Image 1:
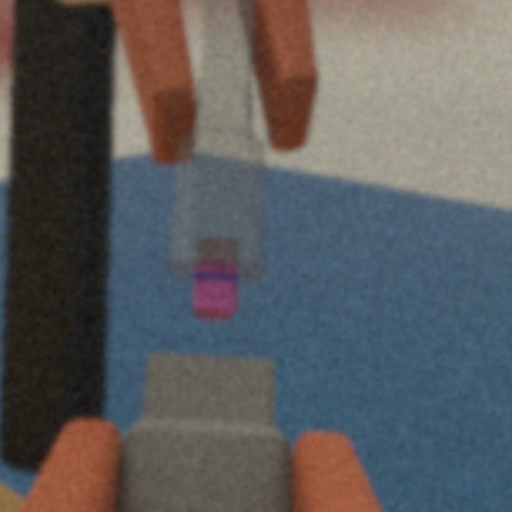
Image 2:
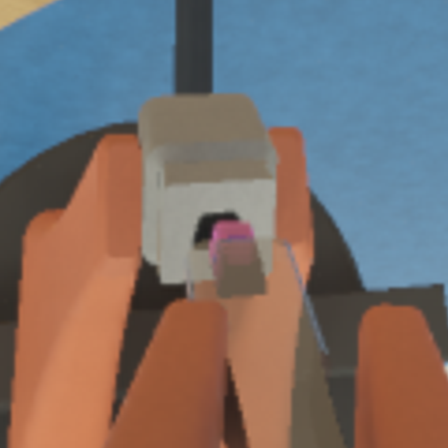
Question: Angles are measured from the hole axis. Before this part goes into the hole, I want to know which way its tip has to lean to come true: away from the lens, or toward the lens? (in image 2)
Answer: Away from the lens

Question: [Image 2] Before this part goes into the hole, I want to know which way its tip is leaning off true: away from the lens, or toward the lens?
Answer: Toward the lens

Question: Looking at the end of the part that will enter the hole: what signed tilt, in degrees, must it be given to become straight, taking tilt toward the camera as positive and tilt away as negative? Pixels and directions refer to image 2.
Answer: -3°

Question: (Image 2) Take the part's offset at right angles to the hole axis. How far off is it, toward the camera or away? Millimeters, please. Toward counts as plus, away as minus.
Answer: +2.9 mm

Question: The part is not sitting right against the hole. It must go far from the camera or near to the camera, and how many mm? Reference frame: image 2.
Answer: Far from the camera, by 2.9 mm.

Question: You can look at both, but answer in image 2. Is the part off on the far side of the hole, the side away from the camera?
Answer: No

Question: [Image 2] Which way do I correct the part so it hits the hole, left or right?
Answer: left

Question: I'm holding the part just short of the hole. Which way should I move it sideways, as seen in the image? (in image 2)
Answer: Left.

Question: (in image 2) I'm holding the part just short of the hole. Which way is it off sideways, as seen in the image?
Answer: Right.
